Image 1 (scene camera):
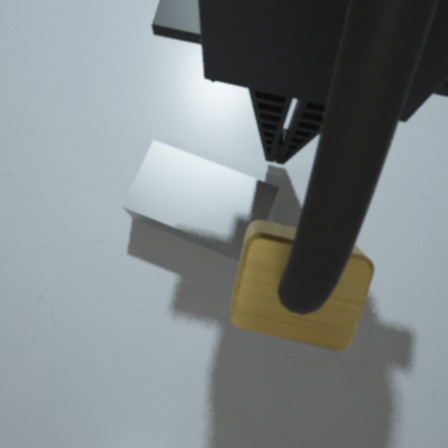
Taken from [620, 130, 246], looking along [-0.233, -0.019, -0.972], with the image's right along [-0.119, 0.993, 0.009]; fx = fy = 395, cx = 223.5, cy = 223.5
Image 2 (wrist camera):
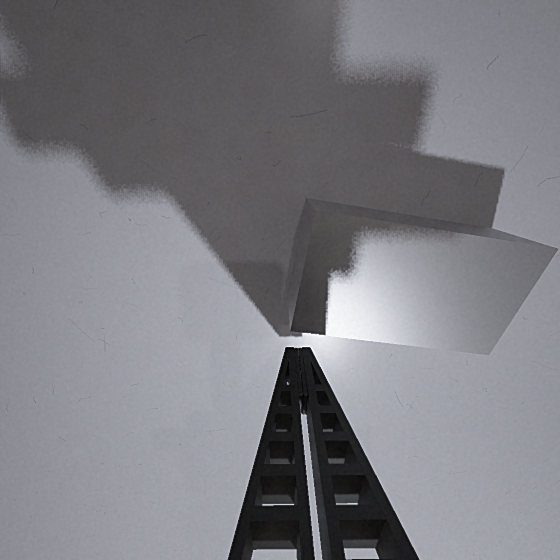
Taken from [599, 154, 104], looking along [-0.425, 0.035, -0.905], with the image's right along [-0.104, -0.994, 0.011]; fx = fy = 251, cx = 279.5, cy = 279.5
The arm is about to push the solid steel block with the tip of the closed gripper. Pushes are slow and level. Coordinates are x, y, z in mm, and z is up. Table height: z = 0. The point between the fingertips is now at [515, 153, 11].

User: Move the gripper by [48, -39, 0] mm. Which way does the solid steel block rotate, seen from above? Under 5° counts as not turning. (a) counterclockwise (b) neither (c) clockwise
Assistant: c

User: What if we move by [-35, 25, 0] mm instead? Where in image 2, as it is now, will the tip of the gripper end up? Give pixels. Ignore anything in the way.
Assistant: [255, 410]

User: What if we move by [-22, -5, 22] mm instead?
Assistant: [316, 429]
